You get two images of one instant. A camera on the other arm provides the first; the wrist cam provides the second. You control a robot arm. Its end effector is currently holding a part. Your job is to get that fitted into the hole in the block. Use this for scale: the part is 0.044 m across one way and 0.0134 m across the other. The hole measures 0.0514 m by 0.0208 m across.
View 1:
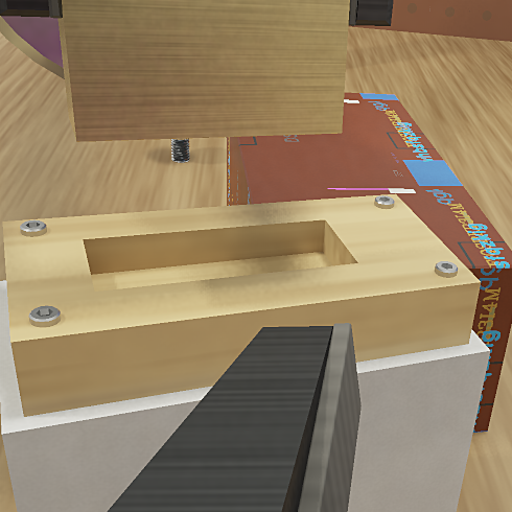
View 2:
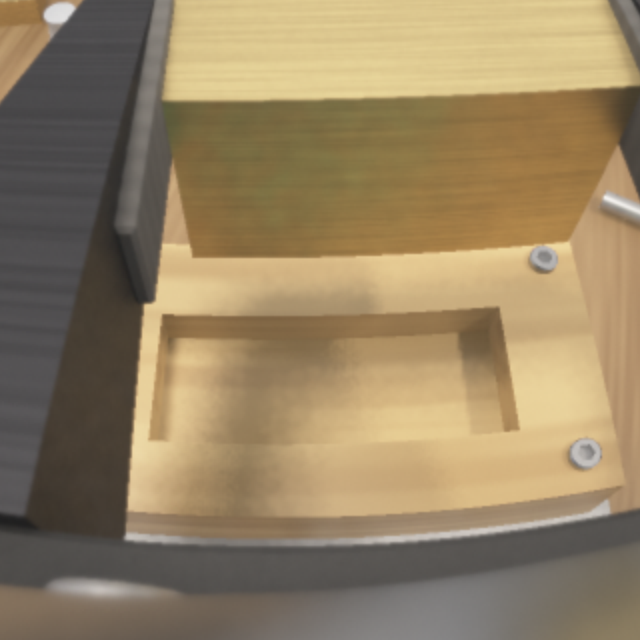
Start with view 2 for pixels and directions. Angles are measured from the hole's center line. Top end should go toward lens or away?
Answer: away

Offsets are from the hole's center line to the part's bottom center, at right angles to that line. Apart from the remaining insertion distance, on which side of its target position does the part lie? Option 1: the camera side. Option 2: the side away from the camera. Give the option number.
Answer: 2

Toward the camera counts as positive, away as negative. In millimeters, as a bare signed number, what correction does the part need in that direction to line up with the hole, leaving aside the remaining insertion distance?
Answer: 10

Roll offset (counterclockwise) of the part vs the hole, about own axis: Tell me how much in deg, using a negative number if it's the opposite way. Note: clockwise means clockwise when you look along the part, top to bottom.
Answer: 0

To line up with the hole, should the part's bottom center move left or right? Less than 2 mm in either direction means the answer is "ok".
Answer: left

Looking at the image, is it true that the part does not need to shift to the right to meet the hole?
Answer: Yes
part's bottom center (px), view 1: (209, 125)
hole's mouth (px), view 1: (223, 251)
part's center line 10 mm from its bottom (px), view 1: (208, 66)
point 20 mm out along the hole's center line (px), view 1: (222, 159)
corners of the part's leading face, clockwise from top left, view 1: (68, 117), (317, 112), (341, 133), (76, 142)
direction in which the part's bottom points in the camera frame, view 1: [-0.11, 0.87, 0.48]
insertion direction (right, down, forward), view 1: [-0.13, 0.84, 0.52]
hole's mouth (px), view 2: (334, 377)
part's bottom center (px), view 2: (381, 207)
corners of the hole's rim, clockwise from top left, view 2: (161, 314), (499, 306), (520, 430), (148, 440)
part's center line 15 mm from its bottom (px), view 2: (393, 129)
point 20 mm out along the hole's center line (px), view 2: (343, 313)
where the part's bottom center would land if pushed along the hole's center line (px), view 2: (362, 322)
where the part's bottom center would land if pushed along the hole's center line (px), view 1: (211, 275)
